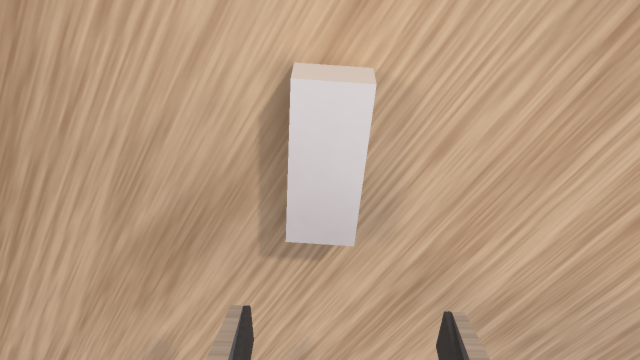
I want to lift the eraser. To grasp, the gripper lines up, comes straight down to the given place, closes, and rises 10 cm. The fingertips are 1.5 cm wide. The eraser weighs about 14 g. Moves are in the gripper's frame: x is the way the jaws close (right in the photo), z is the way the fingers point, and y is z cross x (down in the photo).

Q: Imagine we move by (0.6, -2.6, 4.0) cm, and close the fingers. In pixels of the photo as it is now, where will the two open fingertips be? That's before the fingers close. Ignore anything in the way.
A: (284, 167) and (448, 171)

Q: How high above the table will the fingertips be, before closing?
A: 0.7 cm

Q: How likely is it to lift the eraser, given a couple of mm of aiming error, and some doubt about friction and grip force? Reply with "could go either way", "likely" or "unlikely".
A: could go either way

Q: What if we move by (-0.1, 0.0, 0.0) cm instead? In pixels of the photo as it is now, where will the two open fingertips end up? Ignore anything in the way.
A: (248, 322) and (435, 328)

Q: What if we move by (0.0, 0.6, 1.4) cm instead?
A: (260, 298) and (427, 303)

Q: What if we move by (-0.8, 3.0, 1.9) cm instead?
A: (244, 334) and (393, 339)

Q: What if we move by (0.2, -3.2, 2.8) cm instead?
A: (265, 174) and (444, 178)

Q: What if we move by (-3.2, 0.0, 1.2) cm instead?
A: (154, 286) and (325, 291)

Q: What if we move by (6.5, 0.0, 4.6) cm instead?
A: (452, 225) and (597, 229)

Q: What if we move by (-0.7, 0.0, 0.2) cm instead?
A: (229, 315) and (412, 320)
